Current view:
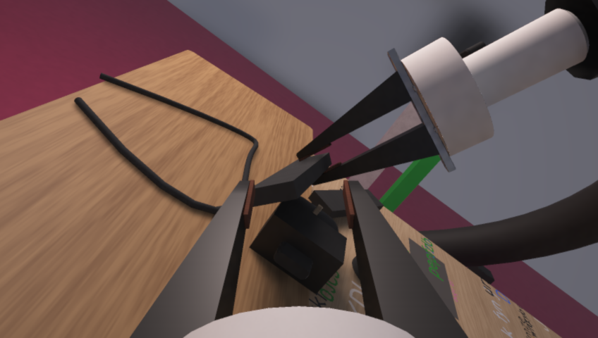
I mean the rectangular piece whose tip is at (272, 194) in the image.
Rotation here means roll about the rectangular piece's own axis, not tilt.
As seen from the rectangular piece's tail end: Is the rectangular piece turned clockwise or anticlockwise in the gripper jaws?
Anticlockwise

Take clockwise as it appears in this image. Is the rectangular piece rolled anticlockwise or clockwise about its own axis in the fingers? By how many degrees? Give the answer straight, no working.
Clockwise, 15 deg

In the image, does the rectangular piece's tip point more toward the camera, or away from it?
Toward
